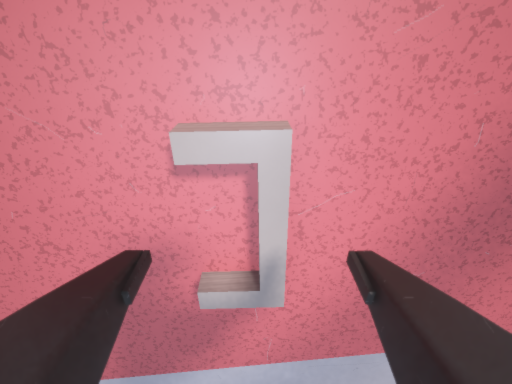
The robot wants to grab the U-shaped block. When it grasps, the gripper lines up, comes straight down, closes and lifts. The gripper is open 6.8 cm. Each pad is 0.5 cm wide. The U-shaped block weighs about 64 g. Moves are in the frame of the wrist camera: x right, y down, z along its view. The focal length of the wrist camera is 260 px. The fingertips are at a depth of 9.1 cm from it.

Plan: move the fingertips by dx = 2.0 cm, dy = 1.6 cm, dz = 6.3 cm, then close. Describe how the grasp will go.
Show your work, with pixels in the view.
Open fingertips: [227, 255] and [342, 255]
Their height above the table: 2.8 cm
Way in: clear.
Between the pads: nothing. They close 0.9 cm short of it.
Answer: The fingers miss it, and close on air.

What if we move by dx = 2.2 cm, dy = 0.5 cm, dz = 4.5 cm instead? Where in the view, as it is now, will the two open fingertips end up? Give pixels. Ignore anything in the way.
[228, 243] and [358, 244]

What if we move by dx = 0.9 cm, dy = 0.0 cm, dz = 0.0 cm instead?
[177, 254] and [372, 255]

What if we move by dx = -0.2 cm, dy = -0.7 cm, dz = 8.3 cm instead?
[198, 214] and [300, 215]

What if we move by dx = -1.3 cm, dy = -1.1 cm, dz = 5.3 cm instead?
[166, 211] and [289, 212]

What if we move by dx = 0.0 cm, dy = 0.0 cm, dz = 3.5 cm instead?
[180, 237] and [321, 238]

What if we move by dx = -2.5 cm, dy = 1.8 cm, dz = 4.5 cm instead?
[138, 268] and [268, 269]

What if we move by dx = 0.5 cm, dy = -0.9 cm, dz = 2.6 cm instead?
[185, 221] and [337, 221]
